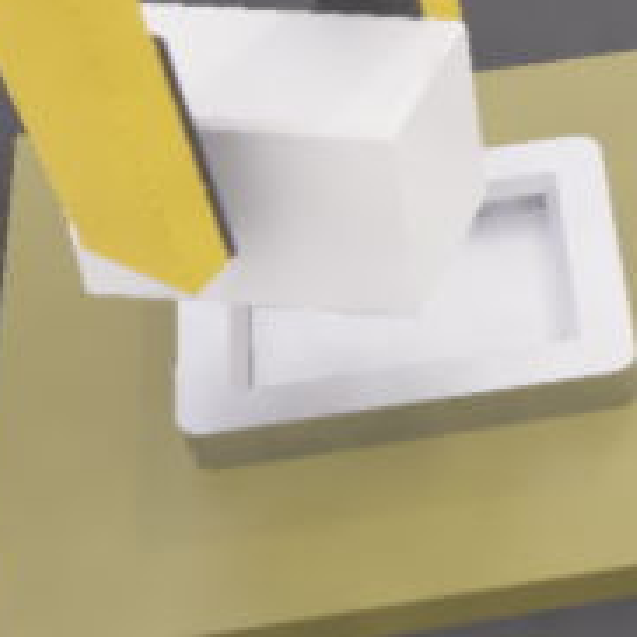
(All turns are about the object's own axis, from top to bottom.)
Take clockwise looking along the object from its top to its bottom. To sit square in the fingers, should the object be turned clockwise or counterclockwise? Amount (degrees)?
21 degrees clockwise
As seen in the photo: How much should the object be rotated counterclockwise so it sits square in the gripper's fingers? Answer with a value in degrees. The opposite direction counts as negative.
-21
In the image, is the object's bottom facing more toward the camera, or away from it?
away
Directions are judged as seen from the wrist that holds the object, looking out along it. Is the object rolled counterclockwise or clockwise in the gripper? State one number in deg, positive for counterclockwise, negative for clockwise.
21
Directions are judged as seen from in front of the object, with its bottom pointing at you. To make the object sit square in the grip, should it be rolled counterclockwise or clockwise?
counterclockwise
